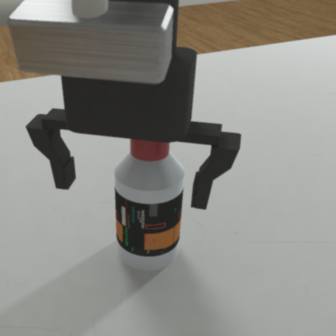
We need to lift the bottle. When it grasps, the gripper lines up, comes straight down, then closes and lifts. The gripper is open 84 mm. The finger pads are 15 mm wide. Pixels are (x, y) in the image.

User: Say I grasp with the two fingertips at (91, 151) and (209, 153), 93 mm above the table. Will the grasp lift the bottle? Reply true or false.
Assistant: true
